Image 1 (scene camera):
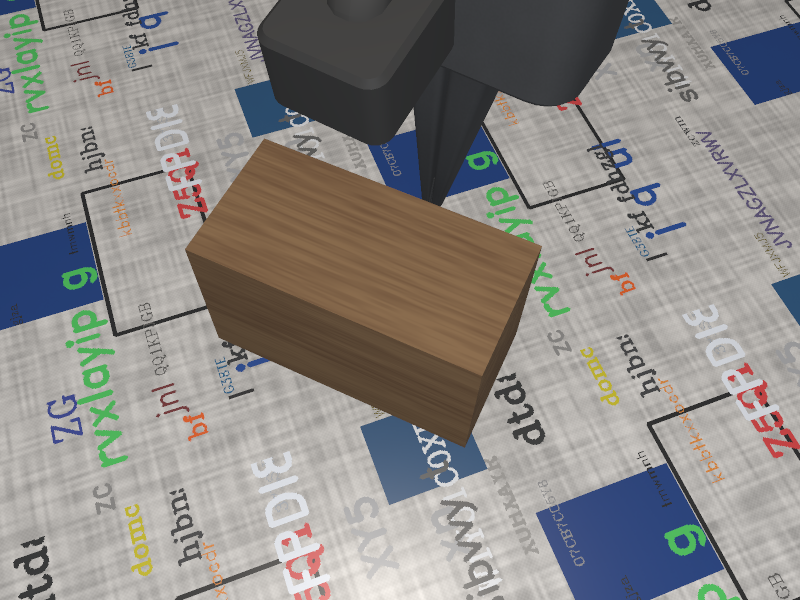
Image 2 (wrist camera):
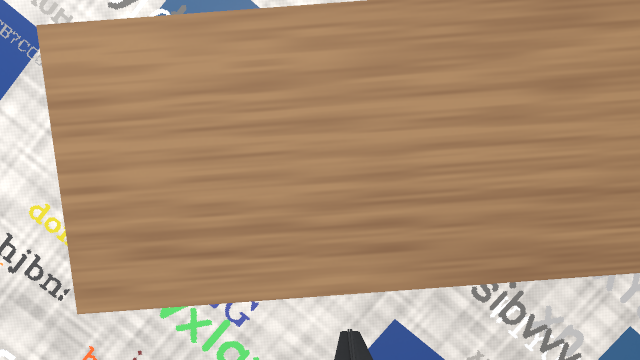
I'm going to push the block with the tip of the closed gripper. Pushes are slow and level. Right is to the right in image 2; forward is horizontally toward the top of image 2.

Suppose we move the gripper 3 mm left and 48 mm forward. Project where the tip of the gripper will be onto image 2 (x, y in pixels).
(339, 184)

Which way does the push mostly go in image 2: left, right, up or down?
up

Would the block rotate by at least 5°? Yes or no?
No
